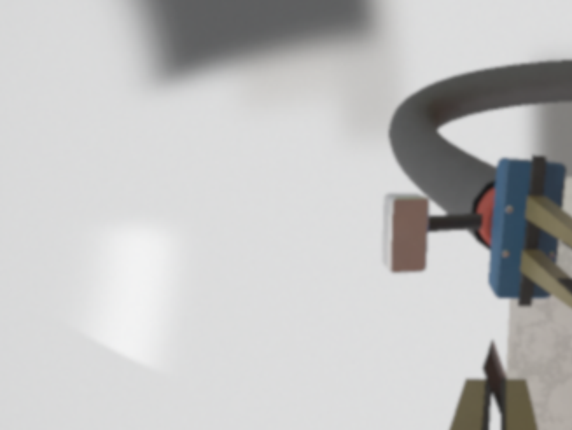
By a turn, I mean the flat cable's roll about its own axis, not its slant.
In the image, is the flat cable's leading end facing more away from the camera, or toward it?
away
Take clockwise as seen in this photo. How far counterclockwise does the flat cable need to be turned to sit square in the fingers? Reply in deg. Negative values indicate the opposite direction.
-18
